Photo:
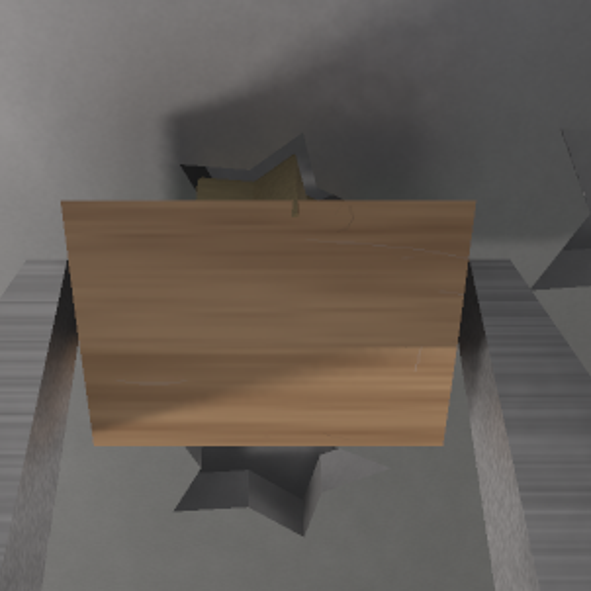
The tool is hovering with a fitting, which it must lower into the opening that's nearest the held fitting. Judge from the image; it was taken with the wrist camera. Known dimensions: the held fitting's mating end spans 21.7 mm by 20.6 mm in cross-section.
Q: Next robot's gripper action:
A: It's lined up and straight, so guide it straight in.
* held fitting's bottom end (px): (268, 214)
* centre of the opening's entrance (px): (268, 213)
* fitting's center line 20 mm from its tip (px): (268, 320)
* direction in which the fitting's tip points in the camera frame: [0.00, -0.64, 0.77]
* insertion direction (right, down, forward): [0.00, -0.64, 0.77]

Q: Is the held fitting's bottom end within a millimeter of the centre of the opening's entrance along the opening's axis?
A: yes
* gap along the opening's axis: 0.2 mm
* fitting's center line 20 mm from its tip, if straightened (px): (268, 320)
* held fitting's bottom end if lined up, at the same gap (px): (268, 214)
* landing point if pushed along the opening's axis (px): (268, 213)
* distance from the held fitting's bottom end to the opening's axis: 0.0 mm
